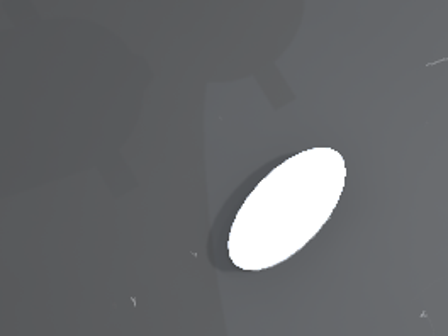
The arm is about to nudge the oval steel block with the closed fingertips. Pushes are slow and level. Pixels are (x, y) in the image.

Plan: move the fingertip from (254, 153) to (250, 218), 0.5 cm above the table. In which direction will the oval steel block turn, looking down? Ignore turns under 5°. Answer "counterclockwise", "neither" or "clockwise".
counterclockwise
